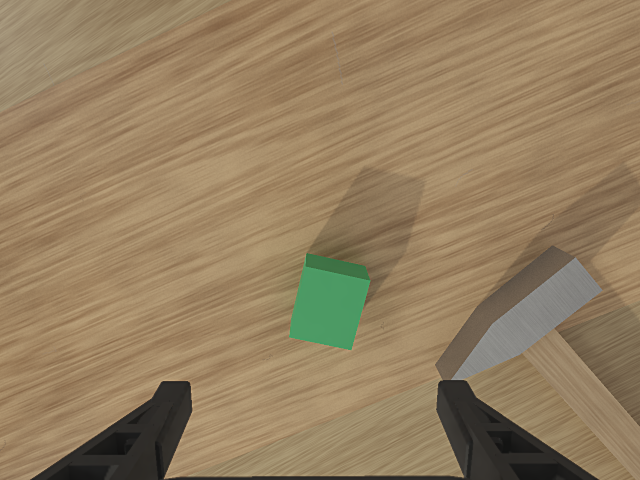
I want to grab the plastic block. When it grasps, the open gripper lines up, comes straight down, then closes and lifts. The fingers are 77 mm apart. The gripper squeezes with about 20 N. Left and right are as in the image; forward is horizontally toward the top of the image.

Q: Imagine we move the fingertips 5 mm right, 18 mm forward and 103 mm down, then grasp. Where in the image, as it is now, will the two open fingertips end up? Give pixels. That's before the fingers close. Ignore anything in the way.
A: (250, 253) and (399, 253)

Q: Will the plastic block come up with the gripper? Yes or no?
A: No

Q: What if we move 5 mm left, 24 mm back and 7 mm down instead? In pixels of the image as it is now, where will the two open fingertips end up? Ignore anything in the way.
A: (186, 447) and (412, 446)

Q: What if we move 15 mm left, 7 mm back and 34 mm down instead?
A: (177, 362) and (375, 362)
